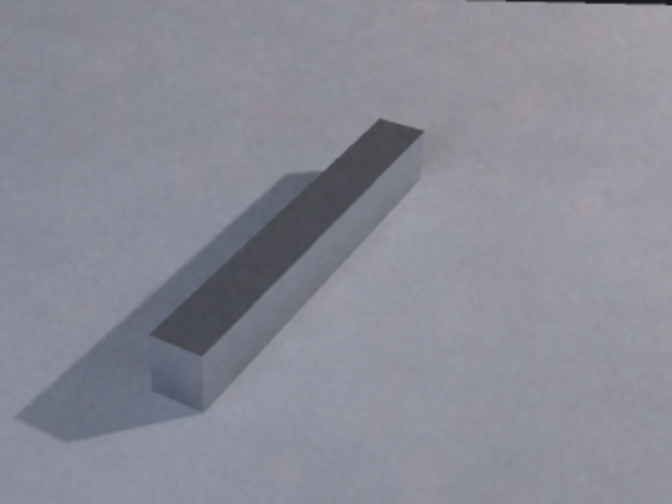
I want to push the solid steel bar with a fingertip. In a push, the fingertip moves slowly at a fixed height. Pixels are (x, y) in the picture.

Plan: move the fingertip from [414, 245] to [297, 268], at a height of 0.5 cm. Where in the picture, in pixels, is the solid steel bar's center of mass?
[303, 246]

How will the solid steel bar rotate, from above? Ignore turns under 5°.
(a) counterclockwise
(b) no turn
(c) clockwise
b
